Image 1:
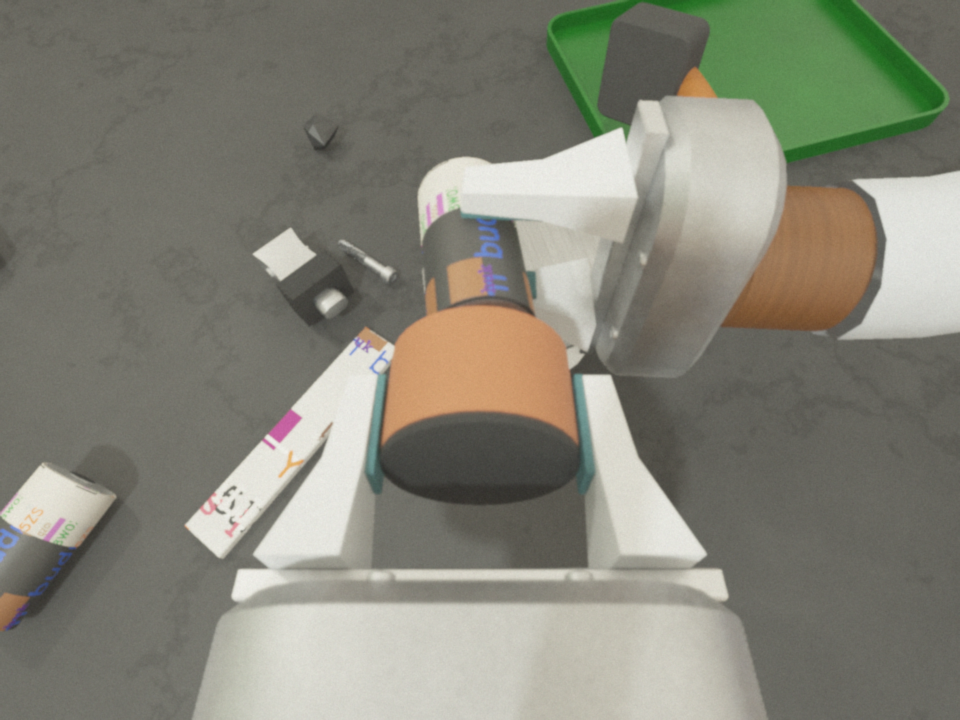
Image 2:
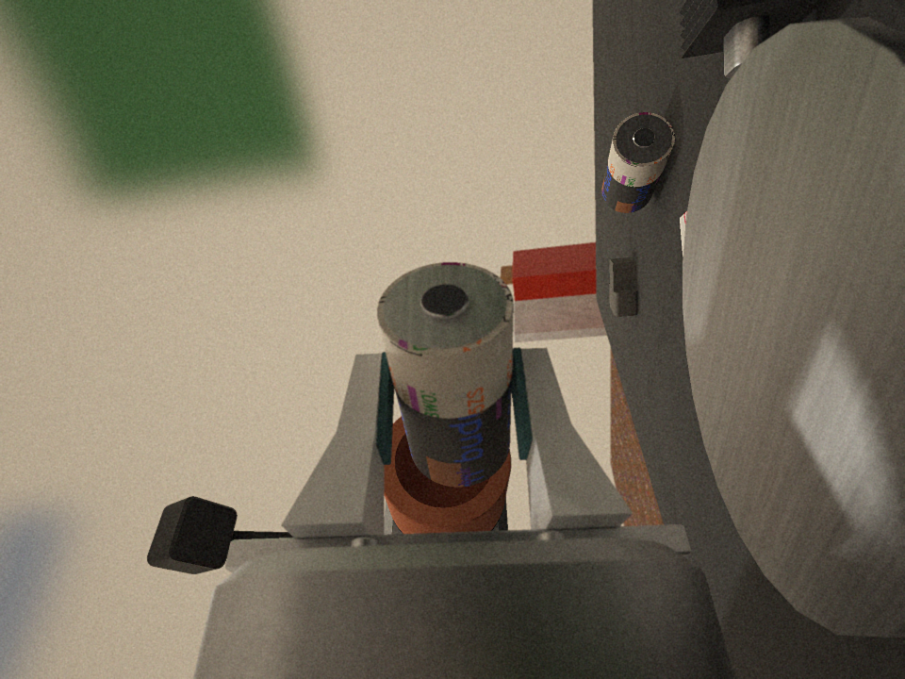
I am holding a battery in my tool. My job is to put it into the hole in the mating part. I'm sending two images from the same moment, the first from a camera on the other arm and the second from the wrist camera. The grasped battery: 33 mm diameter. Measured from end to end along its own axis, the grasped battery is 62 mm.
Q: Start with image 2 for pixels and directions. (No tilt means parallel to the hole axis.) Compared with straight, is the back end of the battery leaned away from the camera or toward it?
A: Away from the camera
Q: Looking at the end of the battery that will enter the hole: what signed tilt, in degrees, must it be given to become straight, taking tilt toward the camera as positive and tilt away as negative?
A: -7°
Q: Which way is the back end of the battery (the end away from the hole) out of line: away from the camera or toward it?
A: Away from the camera
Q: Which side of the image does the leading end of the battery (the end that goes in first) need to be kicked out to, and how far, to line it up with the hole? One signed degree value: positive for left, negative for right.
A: 3°
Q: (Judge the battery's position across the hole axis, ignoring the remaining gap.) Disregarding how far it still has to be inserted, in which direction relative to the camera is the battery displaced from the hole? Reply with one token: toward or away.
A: toward
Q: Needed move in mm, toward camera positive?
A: -1.2 mm
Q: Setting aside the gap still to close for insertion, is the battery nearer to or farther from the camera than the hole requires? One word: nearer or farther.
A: nearer
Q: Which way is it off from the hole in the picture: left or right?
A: Right
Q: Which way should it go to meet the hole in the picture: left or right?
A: Left
